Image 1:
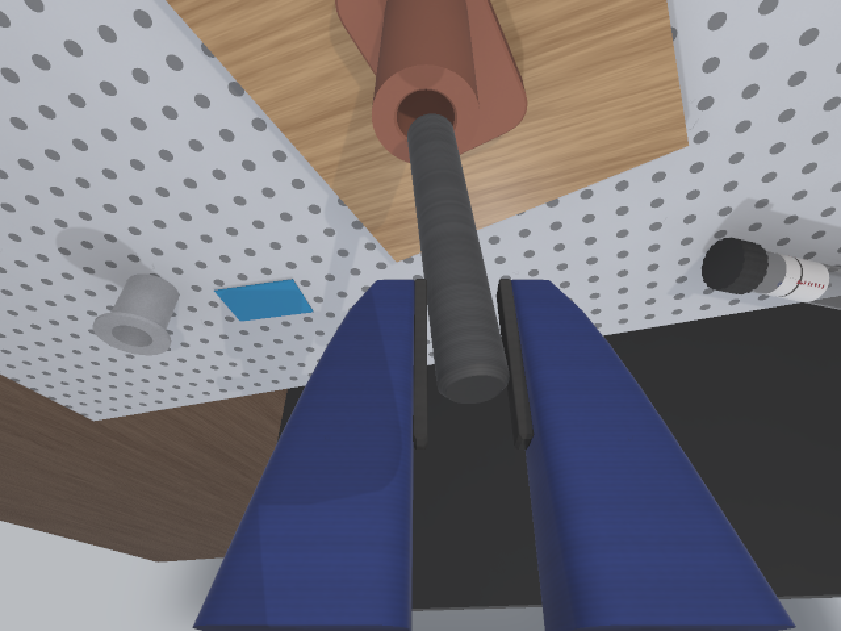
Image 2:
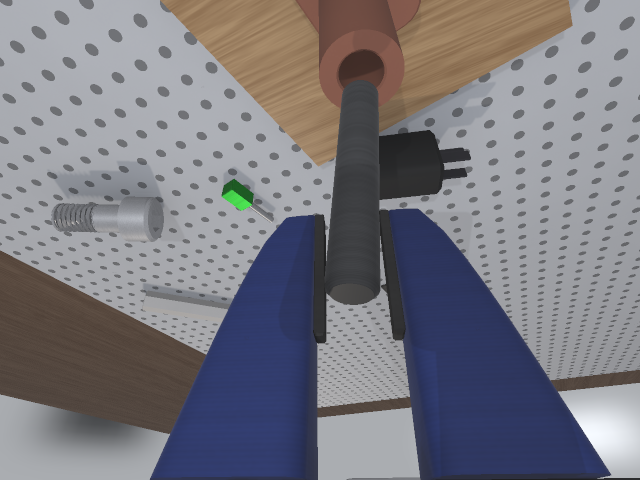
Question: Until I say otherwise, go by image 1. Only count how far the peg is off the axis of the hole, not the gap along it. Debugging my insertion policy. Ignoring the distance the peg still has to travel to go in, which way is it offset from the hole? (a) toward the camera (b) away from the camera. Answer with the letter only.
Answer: a
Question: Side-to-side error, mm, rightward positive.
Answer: 1 mm
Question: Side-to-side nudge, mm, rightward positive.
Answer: -1 mm
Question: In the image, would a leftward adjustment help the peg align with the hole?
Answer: Yes
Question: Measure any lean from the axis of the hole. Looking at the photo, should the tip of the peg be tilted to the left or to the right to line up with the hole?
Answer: To the right.
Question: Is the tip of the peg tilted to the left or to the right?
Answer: The tip is tilted to the left.
